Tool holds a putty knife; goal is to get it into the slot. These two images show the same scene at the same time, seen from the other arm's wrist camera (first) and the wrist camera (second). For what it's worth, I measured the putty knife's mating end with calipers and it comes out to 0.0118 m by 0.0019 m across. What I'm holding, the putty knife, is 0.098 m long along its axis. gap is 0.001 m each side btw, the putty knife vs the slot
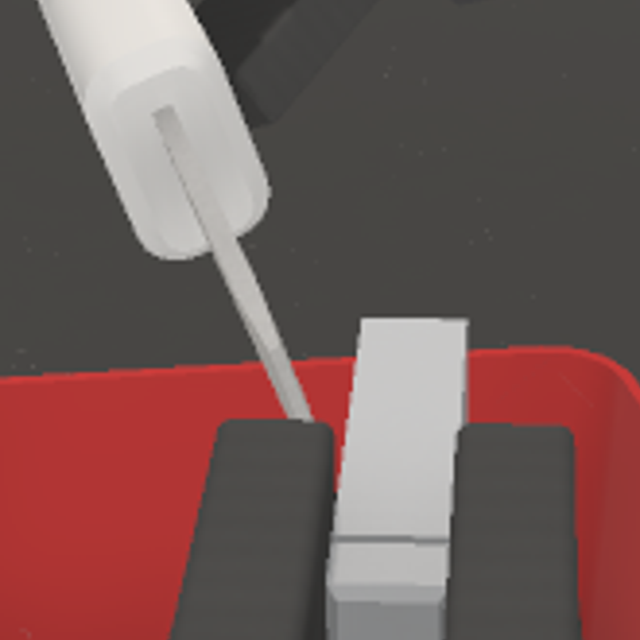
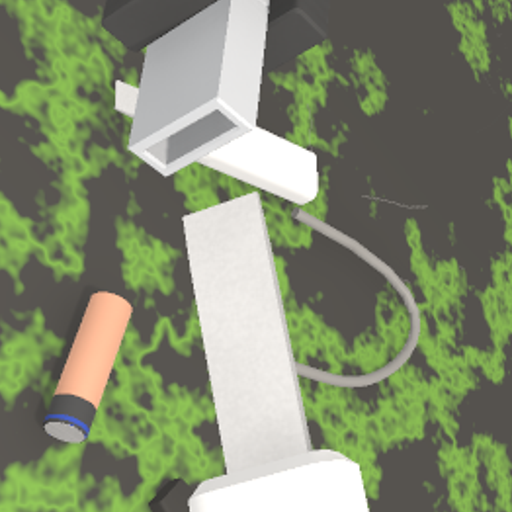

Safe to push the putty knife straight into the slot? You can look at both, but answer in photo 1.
No. Tilt the putty knife's tail end 21° right, pivoting on its tip. Roll it 17° counterclockwise, as seen from its tail end. Shift the putty knife 8.6 mm right and 3.4 mm to the near side. Then push it straight in.
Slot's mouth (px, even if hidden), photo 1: (416, 418)
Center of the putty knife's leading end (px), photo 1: (299, 407)
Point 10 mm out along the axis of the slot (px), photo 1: (423, 340)
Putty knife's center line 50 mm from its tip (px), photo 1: (156, 103)
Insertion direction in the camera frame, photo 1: [-0.04, 0.34, -0.94]
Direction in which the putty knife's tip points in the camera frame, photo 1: [0.33, 0.34, -0.88]
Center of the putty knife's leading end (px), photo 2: (220, 205)
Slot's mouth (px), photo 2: (190, 140)
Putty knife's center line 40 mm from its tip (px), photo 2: (272, 479)
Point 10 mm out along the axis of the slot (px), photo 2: (181, 196)
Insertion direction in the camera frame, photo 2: [0.03, -0.84, 0.54]
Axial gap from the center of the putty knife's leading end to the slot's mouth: 4.3 mm
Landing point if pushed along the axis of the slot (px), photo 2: (223, 182)
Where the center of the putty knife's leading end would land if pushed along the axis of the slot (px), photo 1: (292, 442)
